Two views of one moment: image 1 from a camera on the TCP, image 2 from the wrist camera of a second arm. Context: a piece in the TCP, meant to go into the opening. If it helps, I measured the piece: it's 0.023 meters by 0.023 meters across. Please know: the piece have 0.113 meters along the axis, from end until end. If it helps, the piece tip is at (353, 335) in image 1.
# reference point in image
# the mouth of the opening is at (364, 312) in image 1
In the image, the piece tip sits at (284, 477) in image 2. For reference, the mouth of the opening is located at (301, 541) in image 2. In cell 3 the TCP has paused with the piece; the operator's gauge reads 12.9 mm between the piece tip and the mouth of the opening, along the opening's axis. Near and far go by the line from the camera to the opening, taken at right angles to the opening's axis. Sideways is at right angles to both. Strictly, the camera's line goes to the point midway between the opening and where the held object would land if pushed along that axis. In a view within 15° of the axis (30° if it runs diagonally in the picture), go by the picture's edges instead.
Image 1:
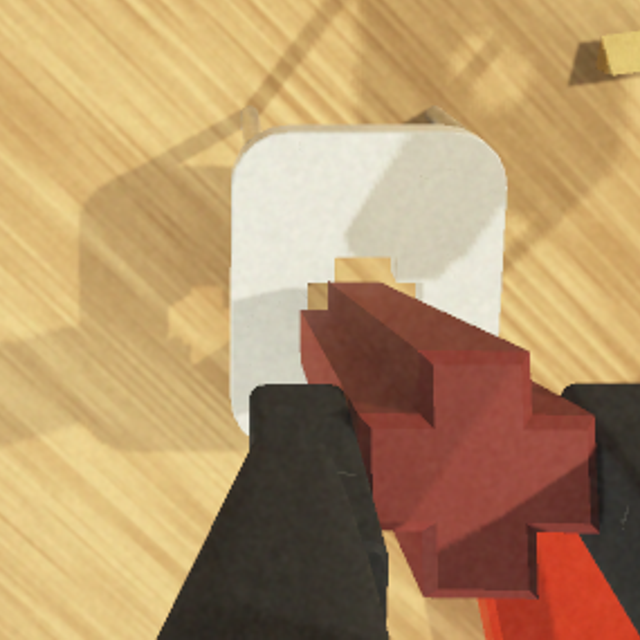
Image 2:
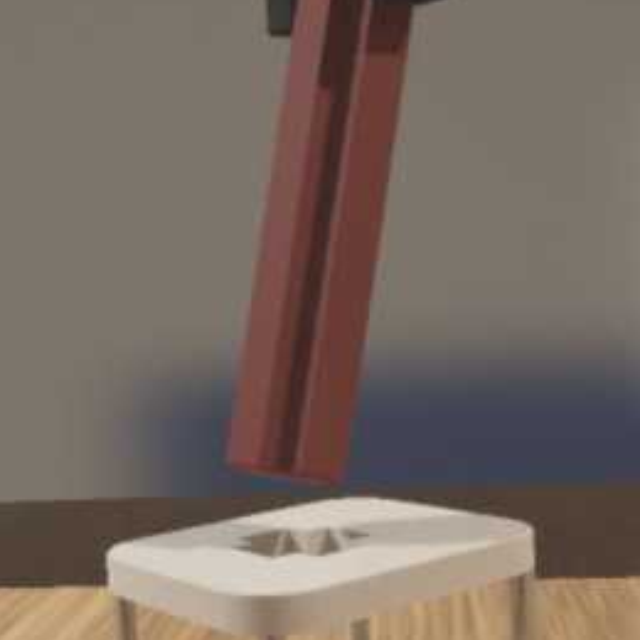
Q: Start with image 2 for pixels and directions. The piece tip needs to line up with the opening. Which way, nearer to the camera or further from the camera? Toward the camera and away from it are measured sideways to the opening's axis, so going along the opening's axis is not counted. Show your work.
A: Image 2: tip at (284, 477), opening at (301, 541)
Image 1: tip at (353, 335), opening at (364, 312)
Let g be the gap along the axis, d the offset away from image 2's camera, and s the offset to the right in image 2
s ≈ -2.7 mm
In image 2 it looks 13.3 mm out along the axis: 0.98 g + 0.22 d = 13.3
In image 1 it looks 3.7 mm out along the axis: 0.41 g - 0.79 d - 0.46 s = 3.7
Solving: g = 12.8 mm, d = 3.5 mm
=> Nearer
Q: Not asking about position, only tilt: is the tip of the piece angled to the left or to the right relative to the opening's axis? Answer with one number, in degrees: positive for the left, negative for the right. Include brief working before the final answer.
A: Tip at (284, 477)
50 mm back along its center line: (320, 243)
If it were straight, that would be at (269, 234)
The difference has a component of 51.0 px to the right
At about 4.87 px/mm, that's 51.0 / 4.87 = 10.5 mm
Its rear end leans asin(10.5 / 50) = 12° that way, so its tip points to the left
=> 12
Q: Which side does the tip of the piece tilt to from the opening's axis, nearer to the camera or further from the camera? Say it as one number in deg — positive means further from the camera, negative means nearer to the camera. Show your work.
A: If it were straight, the piece would be seen about 80° from end-on
It's seen about 93° from end-on
Its rear end leans 93 - 80 = 13° further from the camera, so its tip points nearer to the camera
=> -13
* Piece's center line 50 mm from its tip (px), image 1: (386, 372)
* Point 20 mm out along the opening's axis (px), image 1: (379, 350)
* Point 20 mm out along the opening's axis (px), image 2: (295, 445)
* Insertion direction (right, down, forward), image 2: [0.07, 0.99, 0.11]
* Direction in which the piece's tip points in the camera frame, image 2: [-0.16, 0.98, -0.08]
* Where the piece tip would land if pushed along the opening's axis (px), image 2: (288, 538)
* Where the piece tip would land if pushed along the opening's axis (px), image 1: (345, 312)
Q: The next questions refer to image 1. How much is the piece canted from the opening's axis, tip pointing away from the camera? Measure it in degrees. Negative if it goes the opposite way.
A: 17
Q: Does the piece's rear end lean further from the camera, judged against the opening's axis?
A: No
